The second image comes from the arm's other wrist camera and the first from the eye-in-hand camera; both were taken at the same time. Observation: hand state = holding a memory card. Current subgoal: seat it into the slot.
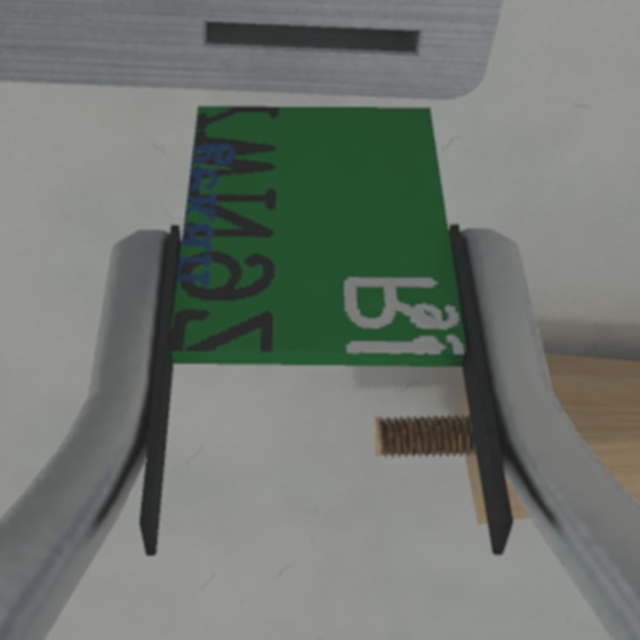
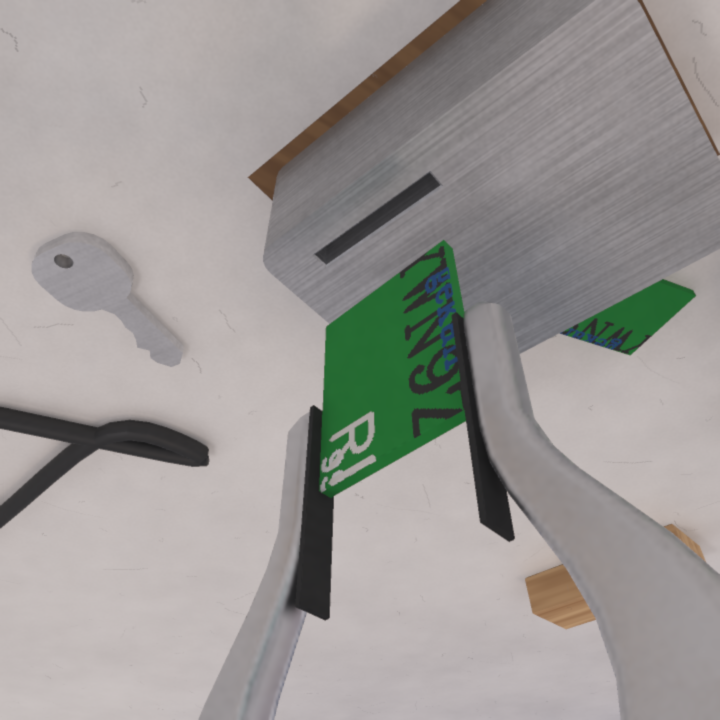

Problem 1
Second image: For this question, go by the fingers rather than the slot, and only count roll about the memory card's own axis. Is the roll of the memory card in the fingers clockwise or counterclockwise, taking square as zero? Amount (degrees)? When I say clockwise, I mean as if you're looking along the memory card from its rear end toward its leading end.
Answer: 0°
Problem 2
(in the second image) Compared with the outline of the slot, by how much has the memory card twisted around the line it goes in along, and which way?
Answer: Anticlockwise, 3°.
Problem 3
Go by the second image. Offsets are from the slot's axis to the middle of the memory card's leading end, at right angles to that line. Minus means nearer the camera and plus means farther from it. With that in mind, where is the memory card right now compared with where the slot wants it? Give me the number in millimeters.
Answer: +1.2 mm
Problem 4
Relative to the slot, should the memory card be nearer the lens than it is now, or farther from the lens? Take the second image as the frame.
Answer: Nearer
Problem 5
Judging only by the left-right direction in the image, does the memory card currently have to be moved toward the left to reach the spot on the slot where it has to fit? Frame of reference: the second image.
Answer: Yes
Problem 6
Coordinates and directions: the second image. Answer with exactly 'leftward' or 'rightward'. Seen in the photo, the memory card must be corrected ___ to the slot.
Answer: leftward
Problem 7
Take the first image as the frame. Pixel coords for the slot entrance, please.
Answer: [312, 38]
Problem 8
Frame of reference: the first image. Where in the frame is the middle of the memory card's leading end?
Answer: [313, 113]
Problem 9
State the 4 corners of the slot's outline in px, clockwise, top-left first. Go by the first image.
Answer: [205, 23], [420, 32], [416, 54], [205, 45]
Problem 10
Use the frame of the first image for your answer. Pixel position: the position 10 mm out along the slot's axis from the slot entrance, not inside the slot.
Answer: [314, 90]
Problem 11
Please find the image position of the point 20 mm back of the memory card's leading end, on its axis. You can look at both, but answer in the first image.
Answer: [315, 252]
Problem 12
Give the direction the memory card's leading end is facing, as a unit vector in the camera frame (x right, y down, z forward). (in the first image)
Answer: [0.02, -0.71, 0.71]
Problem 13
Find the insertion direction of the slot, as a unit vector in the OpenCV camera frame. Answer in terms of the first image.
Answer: [0.00, -0.71, 0.71]
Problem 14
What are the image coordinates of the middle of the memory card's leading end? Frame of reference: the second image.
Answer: [386, 288]
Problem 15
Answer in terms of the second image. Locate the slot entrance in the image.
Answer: [375, 222]
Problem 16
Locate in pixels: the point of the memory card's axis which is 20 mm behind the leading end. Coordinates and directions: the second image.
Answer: [391, 382]
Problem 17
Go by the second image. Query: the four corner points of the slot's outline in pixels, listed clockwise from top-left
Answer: [314, 255], [429, 173], [440, 186], [326, 266]
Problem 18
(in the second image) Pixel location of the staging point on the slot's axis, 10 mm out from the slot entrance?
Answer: [375, 257]
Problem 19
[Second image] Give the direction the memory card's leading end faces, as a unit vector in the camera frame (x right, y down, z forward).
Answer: [-0.01, -0.70, 0.72]
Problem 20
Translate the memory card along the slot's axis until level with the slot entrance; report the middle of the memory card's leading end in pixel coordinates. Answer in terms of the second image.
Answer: [383, 227]
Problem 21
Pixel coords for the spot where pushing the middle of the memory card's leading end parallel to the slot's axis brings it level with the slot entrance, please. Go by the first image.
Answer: [309, 25]
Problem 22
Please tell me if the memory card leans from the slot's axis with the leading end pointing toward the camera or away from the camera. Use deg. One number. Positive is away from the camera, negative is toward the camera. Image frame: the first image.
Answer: 0
